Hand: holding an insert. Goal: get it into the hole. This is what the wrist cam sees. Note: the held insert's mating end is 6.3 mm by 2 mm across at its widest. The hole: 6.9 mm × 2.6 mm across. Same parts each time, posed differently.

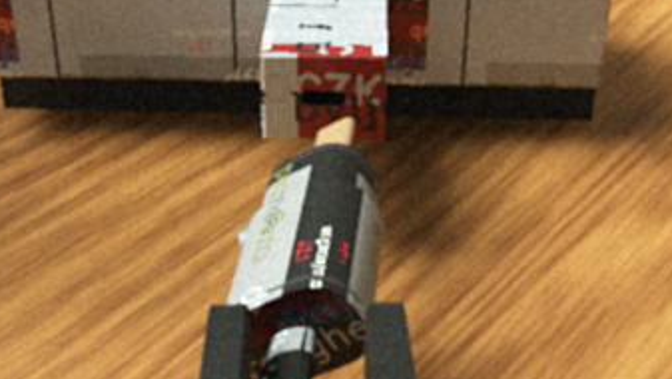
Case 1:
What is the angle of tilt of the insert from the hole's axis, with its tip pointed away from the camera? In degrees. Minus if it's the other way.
-2
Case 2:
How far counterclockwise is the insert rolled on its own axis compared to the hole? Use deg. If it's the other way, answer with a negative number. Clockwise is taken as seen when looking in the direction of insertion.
+32
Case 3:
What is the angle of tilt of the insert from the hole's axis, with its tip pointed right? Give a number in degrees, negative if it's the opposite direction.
+4

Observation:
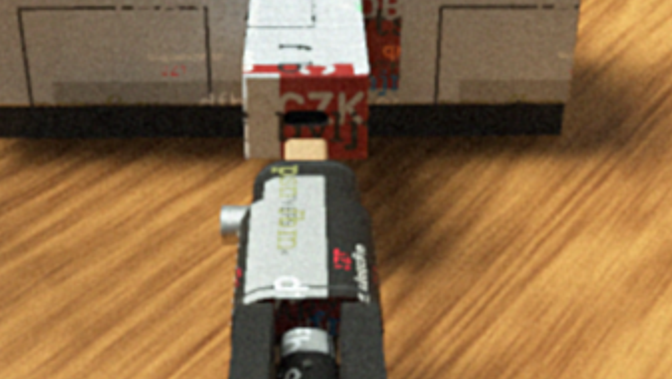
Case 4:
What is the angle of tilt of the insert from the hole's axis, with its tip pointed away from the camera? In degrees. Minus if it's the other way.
0
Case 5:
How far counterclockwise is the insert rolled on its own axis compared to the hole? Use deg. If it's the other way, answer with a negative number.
0
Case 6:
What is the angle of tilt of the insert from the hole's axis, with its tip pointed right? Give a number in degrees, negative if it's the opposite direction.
0

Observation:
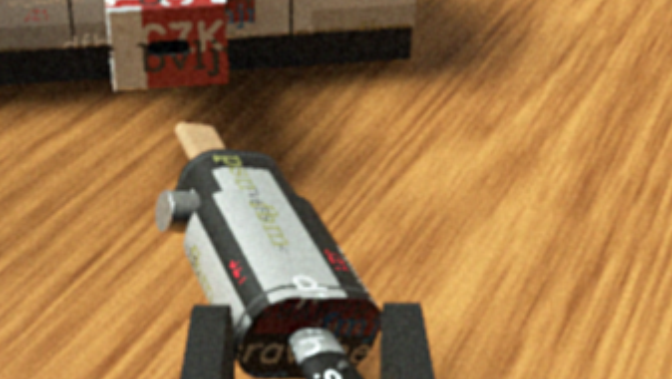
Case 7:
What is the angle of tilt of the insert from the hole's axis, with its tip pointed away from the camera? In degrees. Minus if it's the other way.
-4
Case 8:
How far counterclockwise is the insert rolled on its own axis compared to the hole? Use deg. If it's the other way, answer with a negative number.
-20
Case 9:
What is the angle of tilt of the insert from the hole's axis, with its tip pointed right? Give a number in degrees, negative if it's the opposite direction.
-13

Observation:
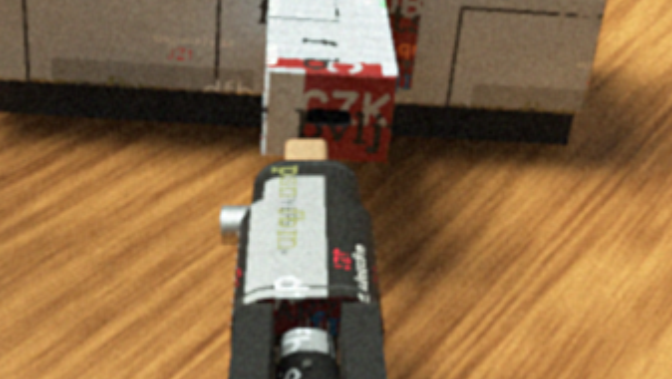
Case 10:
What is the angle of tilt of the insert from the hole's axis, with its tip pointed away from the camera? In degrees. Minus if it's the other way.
+1
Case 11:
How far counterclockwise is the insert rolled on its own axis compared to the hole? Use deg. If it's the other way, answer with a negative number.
+4
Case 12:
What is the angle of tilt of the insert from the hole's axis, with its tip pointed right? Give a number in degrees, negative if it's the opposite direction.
0

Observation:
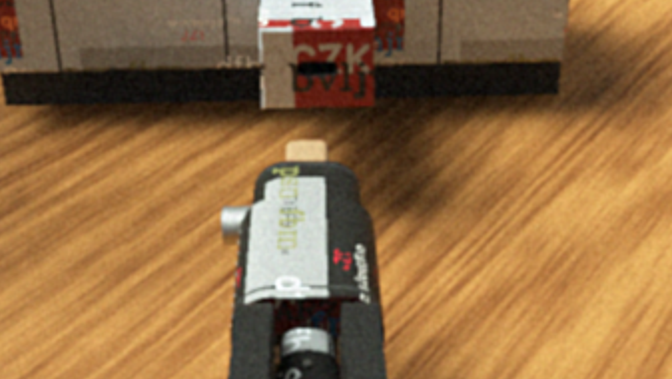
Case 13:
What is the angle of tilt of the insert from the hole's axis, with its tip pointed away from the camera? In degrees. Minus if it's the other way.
0
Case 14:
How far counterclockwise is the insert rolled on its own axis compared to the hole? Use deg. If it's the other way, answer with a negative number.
-1
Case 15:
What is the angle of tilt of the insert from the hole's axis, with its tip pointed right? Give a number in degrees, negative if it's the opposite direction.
0

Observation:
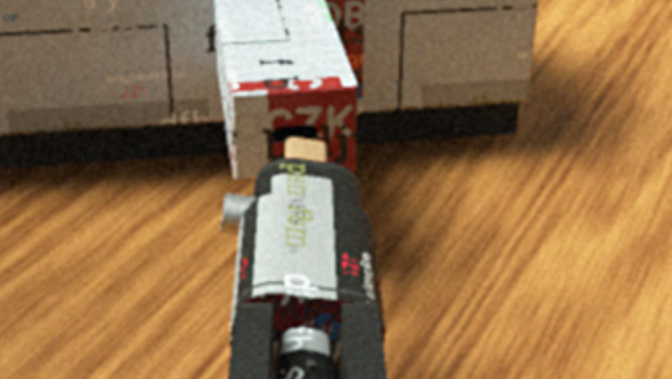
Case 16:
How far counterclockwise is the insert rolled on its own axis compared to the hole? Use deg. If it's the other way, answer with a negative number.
-10
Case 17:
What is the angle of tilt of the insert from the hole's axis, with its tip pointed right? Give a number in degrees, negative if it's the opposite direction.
+7

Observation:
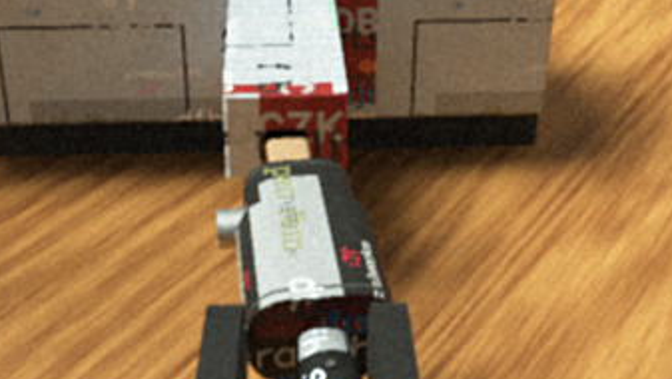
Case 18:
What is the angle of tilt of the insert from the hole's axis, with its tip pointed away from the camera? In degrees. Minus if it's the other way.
0
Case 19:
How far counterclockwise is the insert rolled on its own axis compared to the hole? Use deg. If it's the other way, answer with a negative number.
0
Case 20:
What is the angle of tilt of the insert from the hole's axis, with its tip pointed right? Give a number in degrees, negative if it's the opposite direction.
-4

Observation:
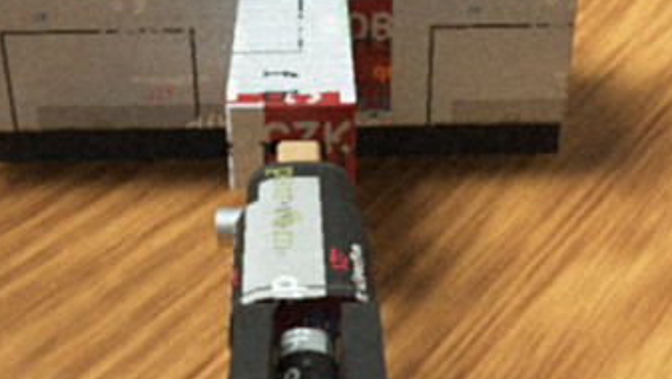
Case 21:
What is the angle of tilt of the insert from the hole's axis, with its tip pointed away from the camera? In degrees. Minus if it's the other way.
+1
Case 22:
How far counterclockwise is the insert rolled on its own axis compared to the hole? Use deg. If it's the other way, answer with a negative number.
-1
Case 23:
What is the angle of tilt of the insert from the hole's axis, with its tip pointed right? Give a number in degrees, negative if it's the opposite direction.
-1
